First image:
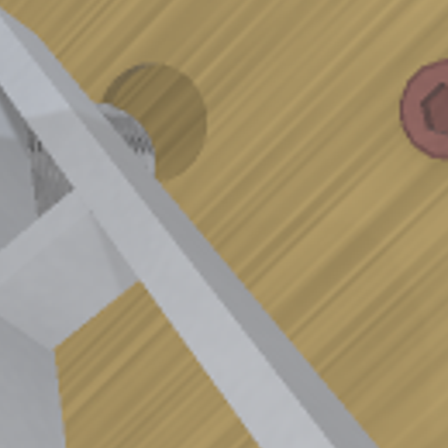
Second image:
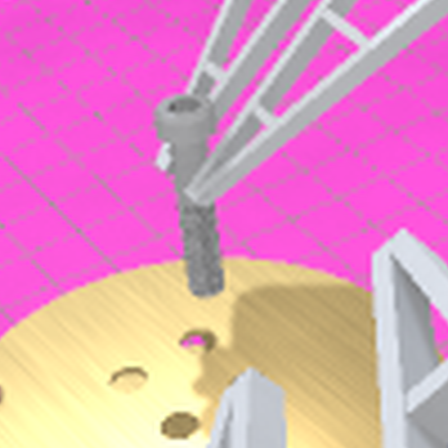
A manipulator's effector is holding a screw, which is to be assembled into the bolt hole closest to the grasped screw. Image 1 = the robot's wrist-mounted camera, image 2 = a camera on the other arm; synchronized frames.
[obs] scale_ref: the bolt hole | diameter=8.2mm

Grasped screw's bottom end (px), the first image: [99, 165]
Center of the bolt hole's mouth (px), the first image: [151, 122]
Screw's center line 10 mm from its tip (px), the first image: [43, 161]
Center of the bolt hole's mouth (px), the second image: [198, 341]
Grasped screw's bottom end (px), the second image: [207, 288]
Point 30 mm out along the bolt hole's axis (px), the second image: [185, 233]
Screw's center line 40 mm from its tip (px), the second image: [186, 124]
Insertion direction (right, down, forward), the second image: [0.05, 0.73, 0.68]
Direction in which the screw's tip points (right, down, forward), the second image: [0.08, 0.80, 0.60]
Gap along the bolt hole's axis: 0.0132 m
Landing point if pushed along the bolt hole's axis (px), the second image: [212, 334]
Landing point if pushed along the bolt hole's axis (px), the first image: [182, 163]
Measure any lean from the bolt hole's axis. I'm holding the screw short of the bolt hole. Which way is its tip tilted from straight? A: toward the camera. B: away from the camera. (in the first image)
B
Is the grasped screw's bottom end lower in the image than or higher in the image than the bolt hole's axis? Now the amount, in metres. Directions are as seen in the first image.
Lower, 0.0028 m
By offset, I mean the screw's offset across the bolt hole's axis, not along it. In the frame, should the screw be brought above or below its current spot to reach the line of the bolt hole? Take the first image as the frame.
Above
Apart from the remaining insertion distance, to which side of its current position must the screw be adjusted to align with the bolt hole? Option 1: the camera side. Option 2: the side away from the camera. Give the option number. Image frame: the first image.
2
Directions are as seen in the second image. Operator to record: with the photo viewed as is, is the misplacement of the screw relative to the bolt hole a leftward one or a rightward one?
Rightward
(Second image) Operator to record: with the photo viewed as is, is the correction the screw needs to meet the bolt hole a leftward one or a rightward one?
Leftward
